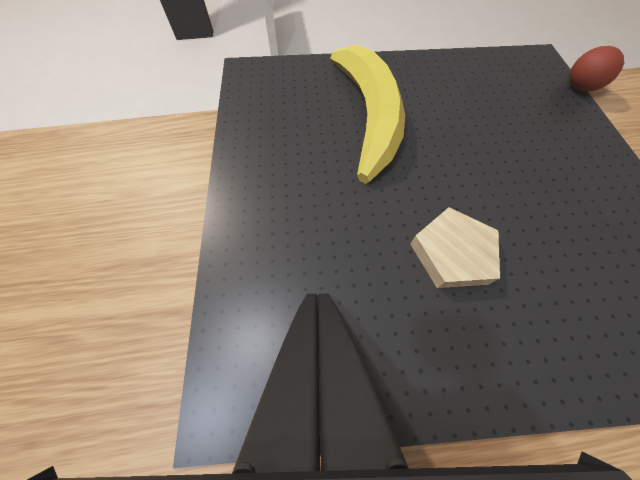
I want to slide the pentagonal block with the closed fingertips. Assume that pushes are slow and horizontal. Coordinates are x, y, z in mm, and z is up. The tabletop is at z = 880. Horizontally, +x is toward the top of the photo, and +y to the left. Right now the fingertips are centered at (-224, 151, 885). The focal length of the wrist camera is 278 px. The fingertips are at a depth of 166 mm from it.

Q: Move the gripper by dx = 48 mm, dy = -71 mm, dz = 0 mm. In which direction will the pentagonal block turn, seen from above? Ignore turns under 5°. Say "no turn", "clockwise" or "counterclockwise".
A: clockwise
